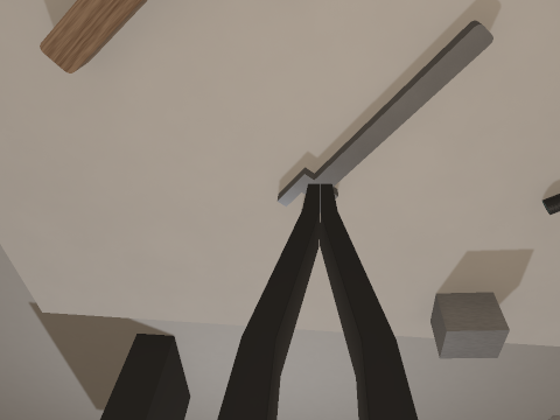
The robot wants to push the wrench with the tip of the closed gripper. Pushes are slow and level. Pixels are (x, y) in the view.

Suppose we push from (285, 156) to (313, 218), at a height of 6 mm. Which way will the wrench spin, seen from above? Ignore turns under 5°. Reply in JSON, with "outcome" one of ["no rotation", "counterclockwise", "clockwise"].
{"outcome": "counterclockwise"}
